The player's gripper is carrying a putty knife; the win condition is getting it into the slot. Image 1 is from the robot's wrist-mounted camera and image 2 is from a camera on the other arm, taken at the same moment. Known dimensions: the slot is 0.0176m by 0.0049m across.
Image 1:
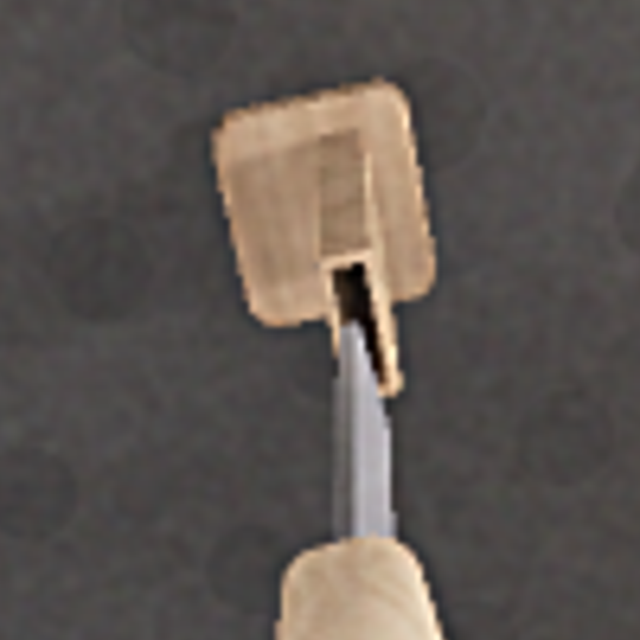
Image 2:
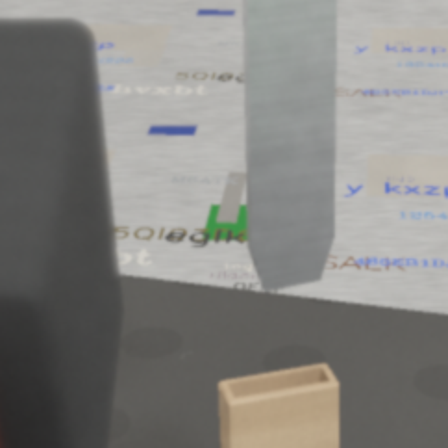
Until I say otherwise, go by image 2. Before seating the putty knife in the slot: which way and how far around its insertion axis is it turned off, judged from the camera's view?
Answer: counterclockwise 5.3°
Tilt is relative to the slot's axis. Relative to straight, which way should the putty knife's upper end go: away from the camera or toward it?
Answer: Its upper end should go toward the camera.
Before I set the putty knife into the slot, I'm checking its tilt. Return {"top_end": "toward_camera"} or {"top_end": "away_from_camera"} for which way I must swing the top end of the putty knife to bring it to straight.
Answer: {"top_end": "toward_camera"}
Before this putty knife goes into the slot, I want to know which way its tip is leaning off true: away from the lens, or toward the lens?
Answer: Toward the lens
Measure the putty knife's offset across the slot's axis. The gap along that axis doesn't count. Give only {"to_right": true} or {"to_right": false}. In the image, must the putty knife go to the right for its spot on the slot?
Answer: {"to_right": false}
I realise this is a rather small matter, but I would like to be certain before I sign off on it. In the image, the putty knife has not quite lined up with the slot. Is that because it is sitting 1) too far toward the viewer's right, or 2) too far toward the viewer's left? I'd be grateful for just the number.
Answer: 1
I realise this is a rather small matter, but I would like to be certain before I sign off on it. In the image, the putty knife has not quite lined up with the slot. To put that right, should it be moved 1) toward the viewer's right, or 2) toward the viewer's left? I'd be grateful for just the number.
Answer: 2
